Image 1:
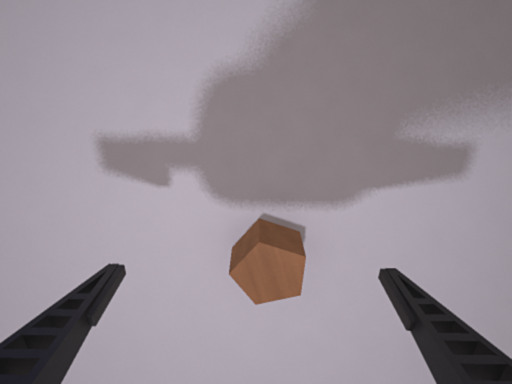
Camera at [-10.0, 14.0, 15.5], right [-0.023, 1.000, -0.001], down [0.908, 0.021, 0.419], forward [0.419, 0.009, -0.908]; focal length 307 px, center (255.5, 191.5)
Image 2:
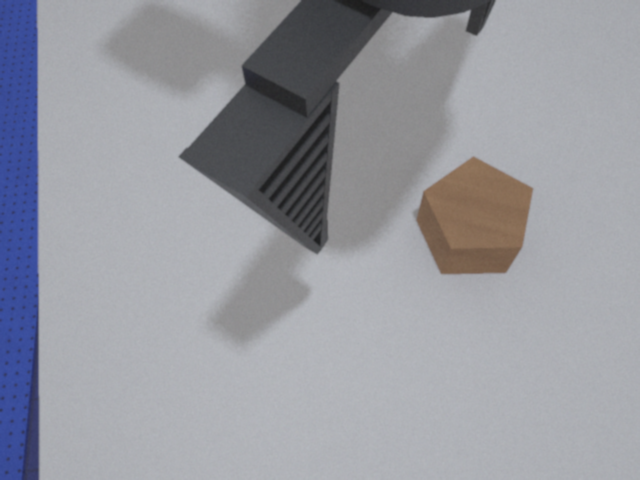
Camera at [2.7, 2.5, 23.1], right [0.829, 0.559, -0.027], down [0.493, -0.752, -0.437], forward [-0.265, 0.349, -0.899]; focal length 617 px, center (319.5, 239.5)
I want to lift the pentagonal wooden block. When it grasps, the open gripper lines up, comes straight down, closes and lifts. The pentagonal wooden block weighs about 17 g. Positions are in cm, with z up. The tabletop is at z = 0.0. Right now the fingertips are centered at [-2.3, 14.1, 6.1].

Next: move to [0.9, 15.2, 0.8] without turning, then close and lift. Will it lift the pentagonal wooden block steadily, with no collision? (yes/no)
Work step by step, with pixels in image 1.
Open fingertips: [188, 255] and [354, 257]
Their height above the table: 0.8 cm
Way in: clear.
The fingers overlap it by 1.7 cm from their tips.
Width at the pads: 3.9 cm
Once gripped, the pads press on it head-on.
Weight: about 17 g
Center of mass: [269, 261], 0.2 cm horizontally from the middle of where it's gripped
The pads can hold that.
Answer: yes

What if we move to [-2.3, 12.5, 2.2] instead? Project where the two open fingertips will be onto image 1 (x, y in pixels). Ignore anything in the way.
[123, 217] and [318, 220]
